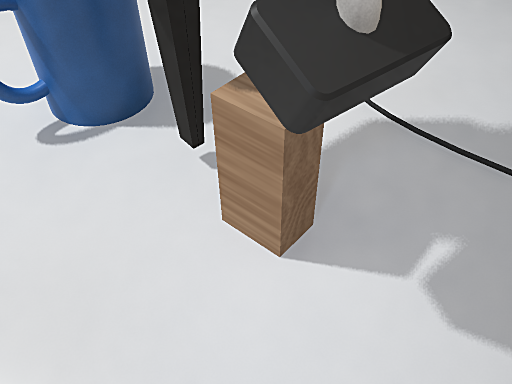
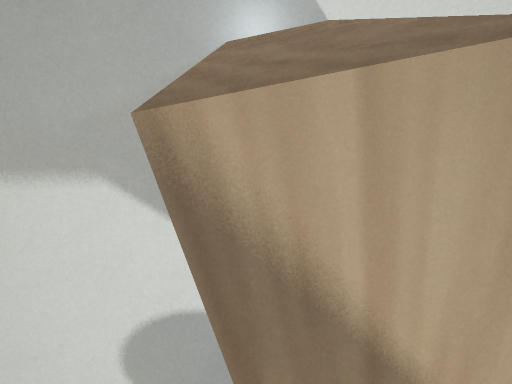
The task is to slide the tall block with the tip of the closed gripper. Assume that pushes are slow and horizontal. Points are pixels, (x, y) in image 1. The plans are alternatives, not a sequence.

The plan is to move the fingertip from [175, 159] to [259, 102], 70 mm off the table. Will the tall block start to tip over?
Yes

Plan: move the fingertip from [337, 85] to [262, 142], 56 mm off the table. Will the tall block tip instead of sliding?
Yes
